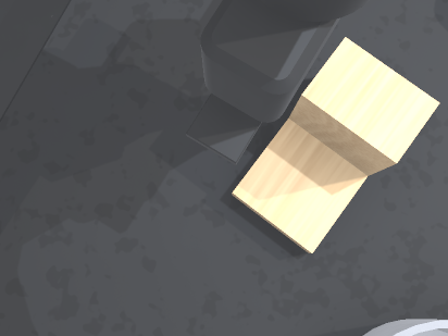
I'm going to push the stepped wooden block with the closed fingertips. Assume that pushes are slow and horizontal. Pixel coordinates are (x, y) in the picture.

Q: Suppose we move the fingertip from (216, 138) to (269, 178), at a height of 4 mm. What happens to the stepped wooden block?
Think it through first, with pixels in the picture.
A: In the picture, it goes mostly right.
The center of mass is at (340, 132). Projected to the push's height, it's at (331, 139).
The push's line passes below the center of mass.
Pushing right, below the center of mass, turns it counterclockwise.
Answer: It slides, and turns counterclockwise by about 10° (seen from above).
